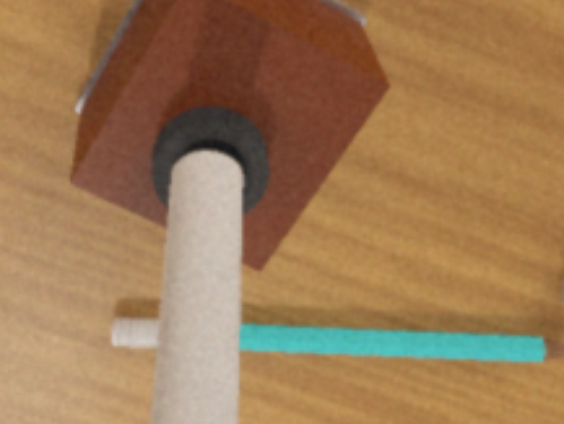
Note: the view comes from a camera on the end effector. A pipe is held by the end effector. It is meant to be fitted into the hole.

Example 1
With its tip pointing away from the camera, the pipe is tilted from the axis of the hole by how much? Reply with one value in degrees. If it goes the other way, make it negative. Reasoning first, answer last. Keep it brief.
If it were straight, the pipe would be seen about 29° from end-on
It's seen about 45° from end-on
Its tail end leans 45 - 29 = 16° farther from the camera, so its tip points closer to the camera
Answer: -16
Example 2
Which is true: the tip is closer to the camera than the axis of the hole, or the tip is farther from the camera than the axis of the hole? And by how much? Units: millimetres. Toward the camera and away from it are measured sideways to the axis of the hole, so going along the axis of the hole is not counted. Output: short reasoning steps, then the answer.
Tip at (207, 176), hole at (210, 174)
Gap along the axis ≈ 8.2 mm
Pushed straight in, it lands at (205, 155)
Its miss has a component of 19.0 px closer to the camera
Scale that way ≈ 4.59 px/mm
Offset = 19.0 / 4.59 = 4.1 mm
Answer: closer, 4.1 mm
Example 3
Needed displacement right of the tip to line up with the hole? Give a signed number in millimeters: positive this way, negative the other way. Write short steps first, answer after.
Tip at (207, 176), hole at (210, 174)
Gap along the axis ≈ 8.2 mm
Pushed straight in, it lands at (205, 155)
Its miss has a component of 3.8 px left
Scale that way ≈ 5.21 px/mm
Offset = 3.8 / 5.21 = 0.7 mm
Answer: 0.7
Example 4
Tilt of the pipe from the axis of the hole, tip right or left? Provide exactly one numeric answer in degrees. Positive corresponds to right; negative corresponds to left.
6
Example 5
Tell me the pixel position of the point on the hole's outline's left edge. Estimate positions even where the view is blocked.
(174, 177)
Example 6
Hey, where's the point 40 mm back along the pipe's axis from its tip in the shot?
(197, 357)
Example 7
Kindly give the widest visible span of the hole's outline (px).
73 px
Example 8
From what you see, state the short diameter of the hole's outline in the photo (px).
64 px
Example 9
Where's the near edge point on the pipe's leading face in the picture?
(203, 151)
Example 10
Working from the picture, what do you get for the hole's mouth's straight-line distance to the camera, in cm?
20.6 cm
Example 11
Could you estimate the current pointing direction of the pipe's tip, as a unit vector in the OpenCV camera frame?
[0.05, -0.69, 0.72]
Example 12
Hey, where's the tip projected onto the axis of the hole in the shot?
(212, 195)
